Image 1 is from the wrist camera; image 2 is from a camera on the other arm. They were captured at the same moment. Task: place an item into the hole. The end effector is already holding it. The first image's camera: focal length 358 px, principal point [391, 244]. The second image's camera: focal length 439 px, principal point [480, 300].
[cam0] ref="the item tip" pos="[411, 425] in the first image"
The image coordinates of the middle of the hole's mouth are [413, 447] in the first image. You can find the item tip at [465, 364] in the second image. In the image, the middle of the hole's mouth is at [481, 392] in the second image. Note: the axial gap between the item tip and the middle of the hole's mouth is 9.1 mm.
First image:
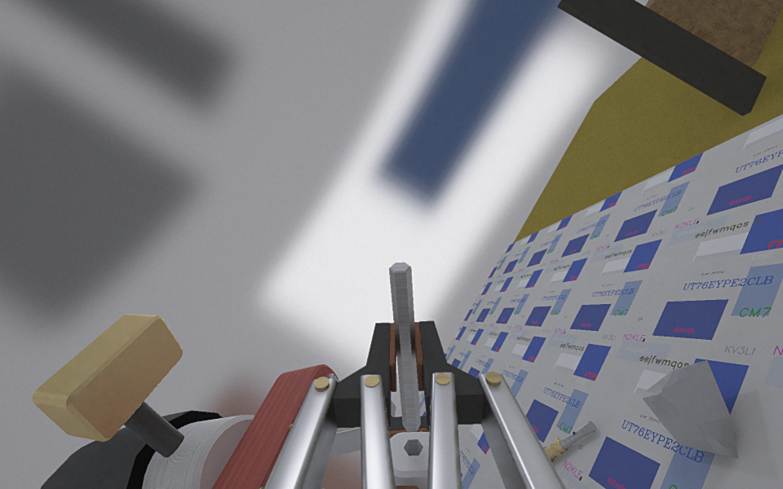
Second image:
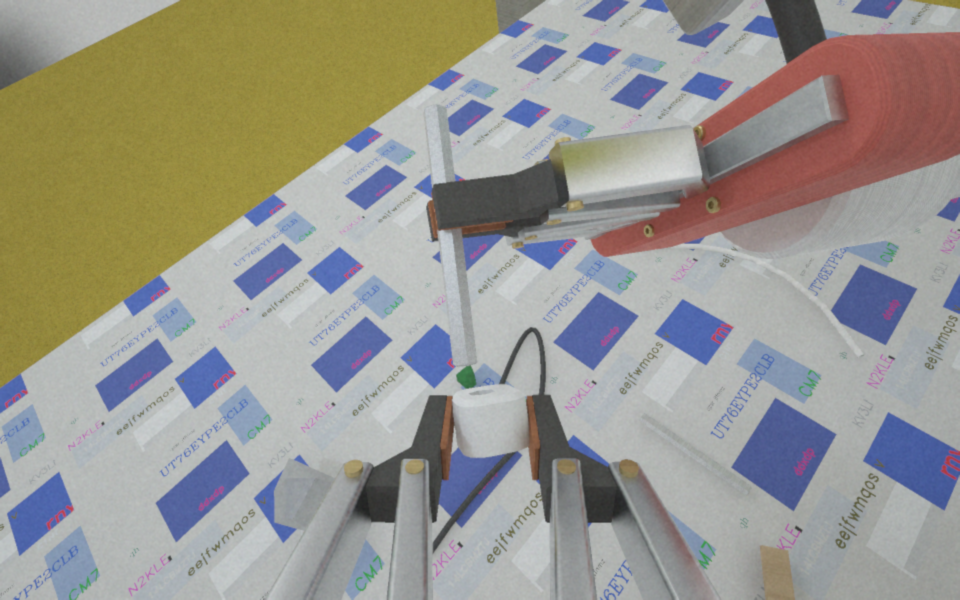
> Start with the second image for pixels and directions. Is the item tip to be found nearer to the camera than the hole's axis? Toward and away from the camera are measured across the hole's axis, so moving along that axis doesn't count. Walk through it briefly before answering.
The second image: tip at [465, 364], hole at [481, 392]
The first image: tip at [411, 425], hole at [413, 447]
Let g be the gap along the axis, d the offset away from the second image's camera, and s the offset to the right in the second image
s ≈ -3.9 mm
In the second image it looks 8.8 mm out along the axis: 0.99 g + 0.17 d = 8.8
In the first image it looks 0.0 mm across the axis (right is positive): 0.98 d - 0.21 s = 0.0
Solving: g = 9.0 mm, d = -0.8 mm
So: yes
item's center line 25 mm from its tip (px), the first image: [408, 384]
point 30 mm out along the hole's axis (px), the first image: [409, 399]
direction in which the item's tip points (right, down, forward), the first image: [0.07, 0.90, 0.43]
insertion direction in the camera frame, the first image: [0.07, 0.90, 0.43]
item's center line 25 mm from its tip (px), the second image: [455, 284]
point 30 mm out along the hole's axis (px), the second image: [469, 296]
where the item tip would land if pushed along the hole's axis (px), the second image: [469, 394]
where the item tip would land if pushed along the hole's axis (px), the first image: [412, 439]
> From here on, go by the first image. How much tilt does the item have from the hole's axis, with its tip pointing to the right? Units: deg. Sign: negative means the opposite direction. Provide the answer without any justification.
0
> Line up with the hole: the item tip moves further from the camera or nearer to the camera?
nearer
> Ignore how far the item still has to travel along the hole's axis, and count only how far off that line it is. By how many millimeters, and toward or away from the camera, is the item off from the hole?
4.0 mm away from the camera.
